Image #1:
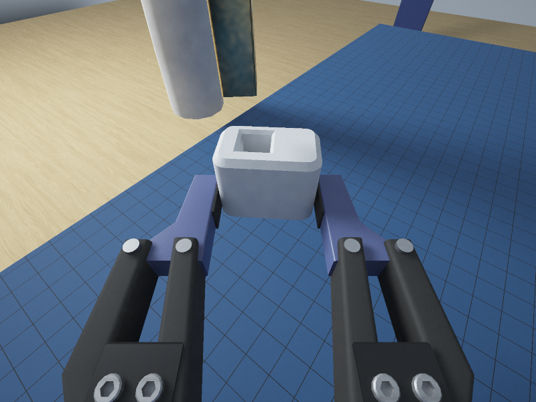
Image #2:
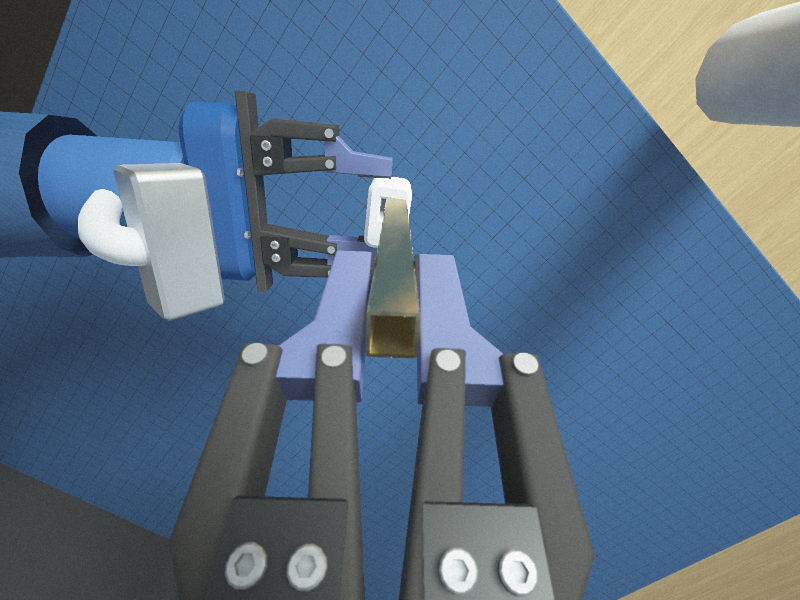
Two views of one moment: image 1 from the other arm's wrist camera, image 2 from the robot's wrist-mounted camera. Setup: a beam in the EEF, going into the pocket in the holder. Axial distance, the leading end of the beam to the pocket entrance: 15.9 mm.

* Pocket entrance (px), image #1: [255, 140]
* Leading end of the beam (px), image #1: [240, 89]
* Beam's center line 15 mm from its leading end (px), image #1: [234, 30]
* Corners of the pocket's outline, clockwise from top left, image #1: [241, 130], [271, 132], [269, 150], [237, 149]
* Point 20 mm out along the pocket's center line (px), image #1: [252, 79]
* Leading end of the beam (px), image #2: [396, 209]
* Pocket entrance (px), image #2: [389, 210]
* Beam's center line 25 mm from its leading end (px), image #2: [395, 221]
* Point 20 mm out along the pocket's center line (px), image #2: [388, 219]
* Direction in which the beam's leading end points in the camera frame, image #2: [0.00, -0.42, 0.91]
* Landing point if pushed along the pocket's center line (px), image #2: [396, 202]
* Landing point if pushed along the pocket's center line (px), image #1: [244, 134]

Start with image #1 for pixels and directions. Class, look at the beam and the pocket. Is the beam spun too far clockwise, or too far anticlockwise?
anticlockwise

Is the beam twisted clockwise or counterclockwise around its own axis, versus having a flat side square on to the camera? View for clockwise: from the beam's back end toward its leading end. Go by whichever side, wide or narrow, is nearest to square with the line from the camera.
Clockwise

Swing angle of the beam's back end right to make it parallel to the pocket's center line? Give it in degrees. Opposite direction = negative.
1

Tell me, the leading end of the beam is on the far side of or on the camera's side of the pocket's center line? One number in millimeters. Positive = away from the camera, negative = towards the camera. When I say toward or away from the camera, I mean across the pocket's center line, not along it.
3.6

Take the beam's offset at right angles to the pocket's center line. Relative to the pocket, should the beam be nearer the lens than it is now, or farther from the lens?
Nearer

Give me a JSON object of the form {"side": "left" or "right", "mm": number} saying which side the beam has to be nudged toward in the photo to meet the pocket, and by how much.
{"side": "right", "mm": 3.7}

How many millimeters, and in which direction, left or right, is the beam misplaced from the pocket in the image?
3.7 mm, left

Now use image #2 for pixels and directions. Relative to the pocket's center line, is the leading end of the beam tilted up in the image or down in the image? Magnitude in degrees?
1° down

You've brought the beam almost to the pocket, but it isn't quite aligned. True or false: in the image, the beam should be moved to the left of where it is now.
True

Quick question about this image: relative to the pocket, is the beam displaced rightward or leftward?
It's displaced rightward.
